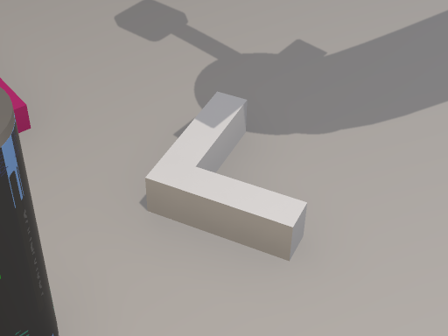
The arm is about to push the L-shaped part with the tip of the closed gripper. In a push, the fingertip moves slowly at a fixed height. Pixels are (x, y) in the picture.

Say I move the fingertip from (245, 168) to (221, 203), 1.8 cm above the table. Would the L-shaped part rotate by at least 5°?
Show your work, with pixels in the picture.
In the picture, it goes mostly down.
The center of mass is at (215, 176). Projected to the push's height, it's at (216, 169).
The push's line passes right of the center of mass.
Pushing down, right of the center of mass, turns it clockwise.
Answer: Yes
